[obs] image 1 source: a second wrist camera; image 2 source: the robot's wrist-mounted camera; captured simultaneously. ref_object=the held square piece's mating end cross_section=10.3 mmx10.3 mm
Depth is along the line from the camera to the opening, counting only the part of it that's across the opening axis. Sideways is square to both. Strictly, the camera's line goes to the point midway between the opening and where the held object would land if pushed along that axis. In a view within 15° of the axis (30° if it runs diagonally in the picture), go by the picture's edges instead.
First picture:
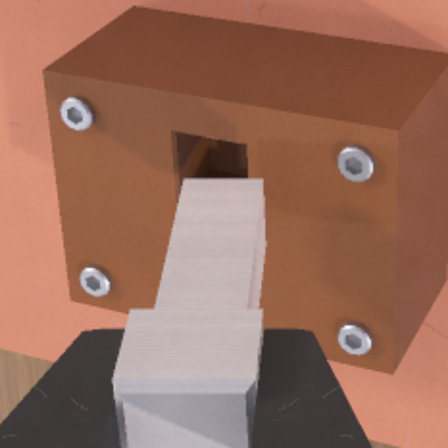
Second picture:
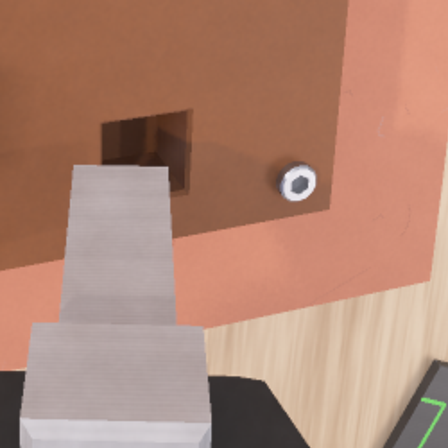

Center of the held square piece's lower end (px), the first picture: (225, 212)
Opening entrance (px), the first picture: (211, 174)
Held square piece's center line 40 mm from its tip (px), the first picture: (191, 414)
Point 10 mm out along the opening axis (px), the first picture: (178, 208)
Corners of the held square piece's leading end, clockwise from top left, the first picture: (183, 178), (263, 178), (266, 244), (188, 244)
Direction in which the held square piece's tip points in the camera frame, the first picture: [0.00, -0.51, 0.86]
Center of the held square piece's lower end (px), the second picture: (119, 207)
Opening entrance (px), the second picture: (145, 159)
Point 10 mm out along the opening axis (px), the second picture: (177, 203)
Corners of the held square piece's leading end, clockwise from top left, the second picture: (73, 164), (168, 166), (165, 249), (73, 247)
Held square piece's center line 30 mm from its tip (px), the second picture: (116, 387)
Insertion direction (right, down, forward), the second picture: [-0.33, -0.32, 0.89]
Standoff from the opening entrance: 8.8 mm
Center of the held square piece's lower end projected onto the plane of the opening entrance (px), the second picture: (94, 168)
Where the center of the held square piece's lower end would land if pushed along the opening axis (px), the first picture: (253, 181)

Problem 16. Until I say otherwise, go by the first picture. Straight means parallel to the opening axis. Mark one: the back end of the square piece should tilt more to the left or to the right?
left

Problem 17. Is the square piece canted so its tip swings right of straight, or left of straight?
Left

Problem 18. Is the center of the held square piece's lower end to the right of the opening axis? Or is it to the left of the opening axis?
Right

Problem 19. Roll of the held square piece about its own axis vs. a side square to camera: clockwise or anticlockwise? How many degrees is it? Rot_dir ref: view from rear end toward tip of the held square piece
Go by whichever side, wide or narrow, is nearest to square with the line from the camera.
Anticlockwise, 10.9 degrees

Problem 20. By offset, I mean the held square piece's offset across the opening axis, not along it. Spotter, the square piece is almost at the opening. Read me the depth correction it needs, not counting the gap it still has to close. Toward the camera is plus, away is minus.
-4.0 mm

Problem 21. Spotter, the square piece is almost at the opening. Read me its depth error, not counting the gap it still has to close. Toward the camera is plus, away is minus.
+4.0 mm

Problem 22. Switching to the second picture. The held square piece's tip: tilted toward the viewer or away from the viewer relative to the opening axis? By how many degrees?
Away, 12.3 degrees

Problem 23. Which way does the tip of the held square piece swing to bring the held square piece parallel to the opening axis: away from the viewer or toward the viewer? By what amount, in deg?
Toward, 12.3 degrees
